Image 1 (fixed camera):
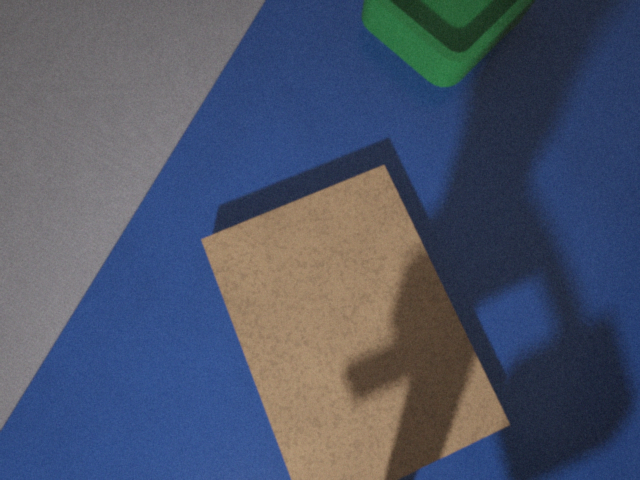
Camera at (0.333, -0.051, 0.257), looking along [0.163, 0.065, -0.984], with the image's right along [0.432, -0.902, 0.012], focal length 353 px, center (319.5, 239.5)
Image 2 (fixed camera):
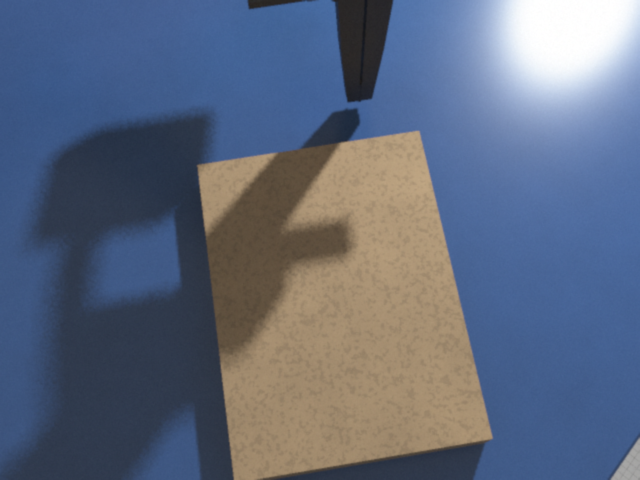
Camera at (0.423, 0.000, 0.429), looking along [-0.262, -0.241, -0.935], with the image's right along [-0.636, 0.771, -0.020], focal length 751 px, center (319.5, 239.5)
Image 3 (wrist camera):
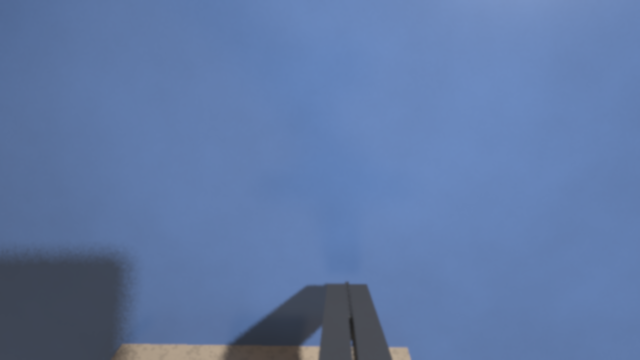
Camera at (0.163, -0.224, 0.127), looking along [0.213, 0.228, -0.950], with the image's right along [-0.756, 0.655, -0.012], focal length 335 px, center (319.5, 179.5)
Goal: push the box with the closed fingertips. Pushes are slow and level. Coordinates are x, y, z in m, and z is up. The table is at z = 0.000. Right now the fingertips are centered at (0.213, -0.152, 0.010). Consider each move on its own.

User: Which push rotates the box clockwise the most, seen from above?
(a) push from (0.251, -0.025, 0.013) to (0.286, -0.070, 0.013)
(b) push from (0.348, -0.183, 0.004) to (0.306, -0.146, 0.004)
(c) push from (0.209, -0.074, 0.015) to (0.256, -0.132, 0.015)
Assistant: (b)

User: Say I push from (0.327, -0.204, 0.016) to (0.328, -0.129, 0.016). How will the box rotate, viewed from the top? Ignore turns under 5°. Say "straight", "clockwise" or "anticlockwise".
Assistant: clockwise

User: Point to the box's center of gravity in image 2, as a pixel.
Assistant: (334, 297)

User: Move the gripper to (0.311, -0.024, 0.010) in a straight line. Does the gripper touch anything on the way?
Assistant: Yes

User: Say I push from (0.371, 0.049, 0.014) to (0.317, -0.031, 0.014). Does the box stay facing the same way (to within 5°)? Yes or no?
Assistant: No
